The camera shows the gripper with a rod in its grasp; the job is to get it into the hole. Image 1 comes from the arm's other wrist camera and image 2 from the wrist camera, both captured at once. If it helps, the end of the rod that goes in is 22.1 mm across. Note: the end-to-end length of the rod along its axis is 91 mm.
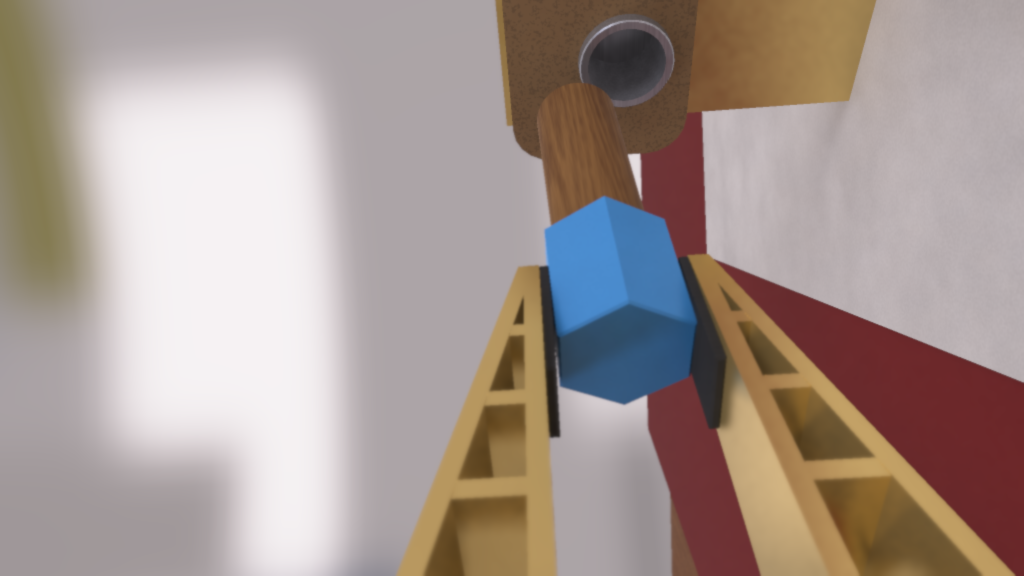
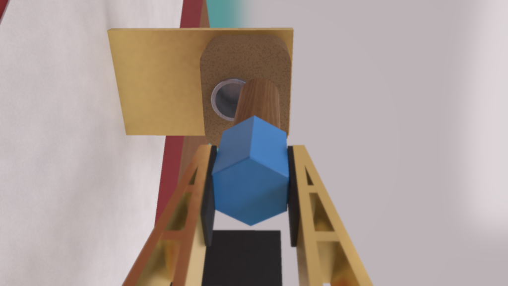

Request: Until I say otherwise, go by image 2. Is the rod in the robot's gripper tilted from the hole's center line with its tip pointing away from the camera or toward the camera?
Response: Toward
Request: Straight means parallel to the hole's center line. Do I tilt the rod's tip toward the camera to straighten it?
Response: No.
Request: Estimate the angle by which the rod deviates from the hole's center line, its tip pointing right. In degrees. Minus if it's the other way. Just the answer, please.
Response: +2
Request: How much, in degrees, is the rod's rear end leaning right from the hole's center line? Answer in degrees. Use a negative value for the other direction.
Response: -2
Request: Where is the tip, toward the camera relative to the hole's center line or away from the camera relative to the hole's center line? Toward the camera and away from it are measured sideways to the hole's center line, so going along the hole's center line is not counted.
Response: Toward
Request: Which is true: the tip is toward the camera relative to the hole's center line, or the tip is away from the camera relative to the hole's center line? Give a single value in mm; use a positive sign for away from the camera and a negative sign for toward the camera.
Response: -9.4
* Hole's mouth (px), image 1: (626, 66)
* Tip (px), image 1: (576, 118)
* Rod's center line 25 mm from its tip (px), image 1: (586, 168)
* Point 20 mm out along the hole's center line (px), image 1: (636, 102)
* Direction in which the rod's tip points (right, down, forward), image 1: [-0.04, -0.68, 0.73]
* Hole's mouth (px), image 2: (233, 101)
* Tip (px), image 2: (259, 96)
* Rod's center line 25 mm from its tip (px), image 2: (257, 115)
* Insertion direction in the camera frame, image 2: [0.02, -0.46, 0.89]
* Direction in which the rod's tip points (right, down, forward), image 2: [0.05, -0.48, 0.87]
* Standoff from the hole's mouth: 13.6 mm
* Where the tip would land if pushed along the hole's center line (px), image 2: (259, 88)
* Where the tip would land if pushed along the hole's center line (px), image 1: (572, 94)
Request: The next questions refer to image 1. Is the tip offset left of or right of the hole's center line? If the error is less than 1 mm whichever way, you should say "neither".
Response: Left
